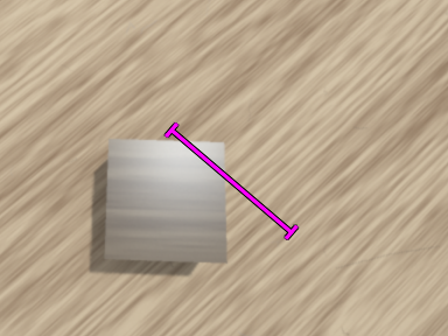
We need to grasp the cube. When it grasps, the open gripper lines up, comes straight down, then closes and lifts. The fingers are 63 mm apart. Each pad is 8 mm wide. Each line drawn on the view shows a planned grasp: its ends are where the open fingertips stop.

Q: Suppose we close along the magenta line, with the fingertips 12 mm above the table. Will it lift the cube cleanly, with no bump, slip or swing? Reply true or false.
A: false
